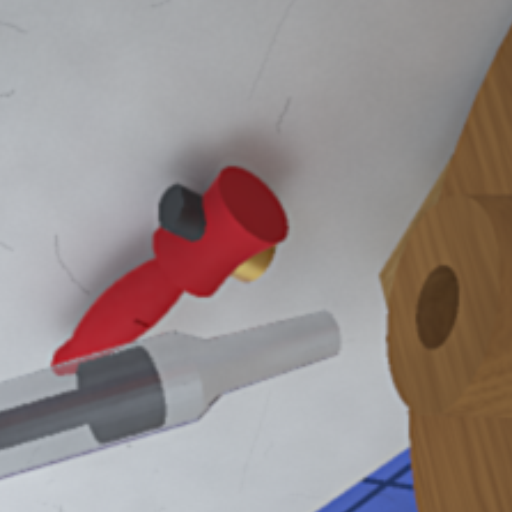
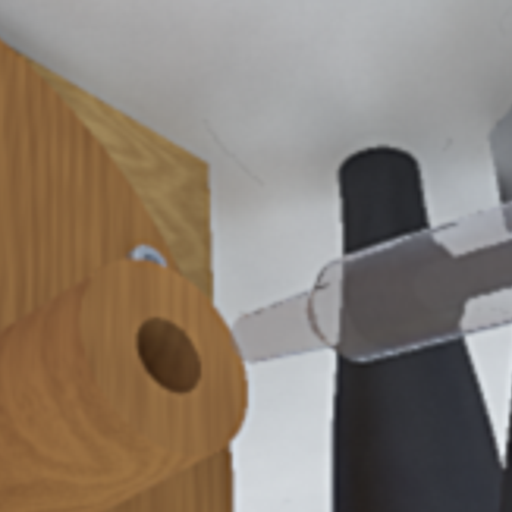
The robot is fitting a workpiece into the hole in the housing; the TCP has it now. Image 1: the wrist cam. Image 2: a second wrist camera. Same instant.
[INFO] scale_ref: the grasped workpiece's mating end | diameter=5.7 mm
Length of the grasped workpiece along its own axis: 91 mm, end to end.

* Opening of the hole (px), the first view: [436, 307]
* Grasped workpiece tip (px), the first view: [328, 333]
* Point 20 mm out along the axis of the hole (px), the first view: [229, 303]
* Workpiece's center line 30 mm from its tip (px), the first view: [34, 420]
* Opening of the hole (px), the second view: [169, 355]
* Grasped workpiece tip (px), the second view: [250, 338]
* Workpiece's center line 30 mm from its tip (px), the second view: [481, 272]
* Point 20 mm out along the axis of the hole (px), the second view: [322, 267]
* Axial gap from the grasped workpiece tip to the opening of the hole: 10.8 mm
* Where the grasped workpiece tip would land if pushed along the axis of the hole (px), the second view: [168, 384]
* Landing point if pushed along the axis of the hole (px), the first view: [443, 335]

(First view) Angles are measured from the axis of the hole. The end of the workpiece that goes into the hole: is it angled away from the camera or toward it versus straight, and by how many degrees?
Away from the camera, 6°

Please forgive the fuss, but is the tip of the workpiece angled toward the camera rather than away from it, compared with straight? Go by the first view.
No

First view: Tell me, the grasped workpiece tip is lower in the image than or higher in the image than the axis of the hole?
Lower

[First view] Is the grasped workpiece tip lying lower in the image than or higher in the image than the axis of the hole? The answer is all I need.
Lower

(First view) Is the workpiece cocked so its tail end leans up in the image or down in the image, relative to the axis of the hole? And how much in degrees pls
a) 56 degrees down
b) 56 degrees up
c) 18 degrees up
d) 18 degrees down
d

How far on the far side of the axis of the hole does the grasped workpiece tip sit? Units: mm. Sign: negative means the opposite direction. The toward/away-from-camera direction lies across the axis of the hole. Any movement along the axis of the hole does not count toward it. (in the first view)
-2.1

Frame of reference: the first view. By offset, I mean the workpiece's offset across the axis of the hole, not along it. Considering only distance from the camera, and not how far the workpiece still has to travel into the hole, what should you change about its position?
Move it farther from the camera
